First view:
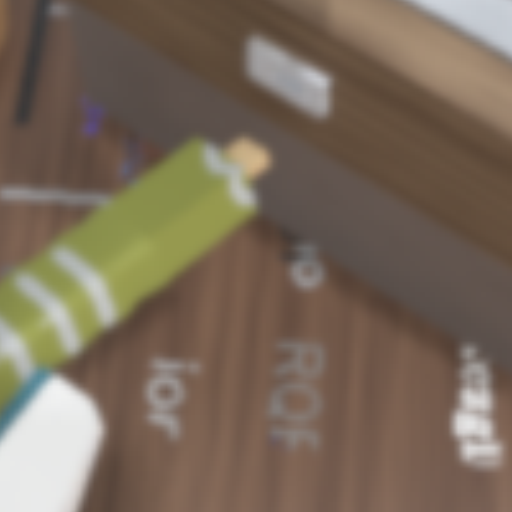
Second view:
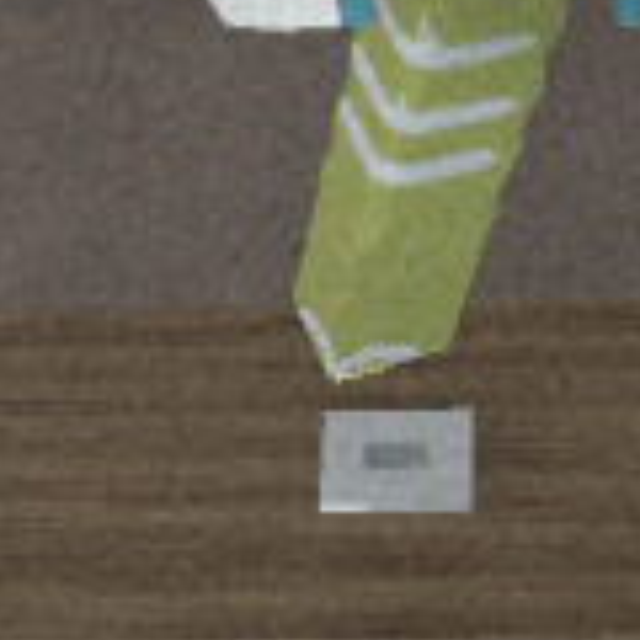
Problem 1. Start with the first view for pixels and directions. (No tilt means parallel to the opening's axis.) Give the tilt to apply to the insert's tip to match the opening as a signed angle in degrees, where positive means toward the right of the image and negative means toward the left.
-15°

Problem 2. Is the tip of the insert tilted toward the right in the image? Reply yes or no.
yes

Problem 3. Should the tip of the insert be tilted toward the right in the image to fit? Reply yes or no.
no

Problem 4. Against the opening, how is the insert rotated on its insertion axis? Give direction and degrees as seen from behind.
Anticlockwise 24°

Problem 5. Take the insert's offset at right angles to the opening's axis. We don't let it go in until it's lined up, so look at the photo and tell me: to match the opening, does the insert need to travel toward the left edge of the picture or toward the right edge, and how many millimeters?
Toward the left edge, 2.4 mm

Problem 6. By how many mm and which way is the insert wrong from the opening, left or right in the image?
2.4 mm right

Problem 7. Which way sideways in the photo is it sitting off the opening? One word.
right

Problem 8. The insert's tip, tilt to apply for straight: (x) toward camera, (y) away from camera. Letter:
x
